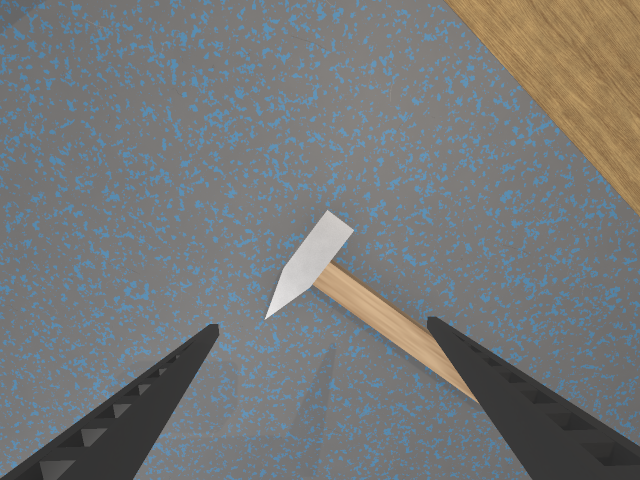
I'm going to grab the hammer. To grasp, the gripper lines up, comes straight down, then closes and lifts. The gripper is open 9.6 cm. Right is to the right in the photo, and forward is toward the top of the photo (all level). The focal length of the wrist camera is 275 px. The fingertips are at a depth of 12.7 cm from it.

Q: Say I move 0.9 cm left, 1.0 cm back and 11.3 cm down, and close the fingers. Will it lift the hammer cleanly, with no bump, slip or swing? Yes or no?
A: No
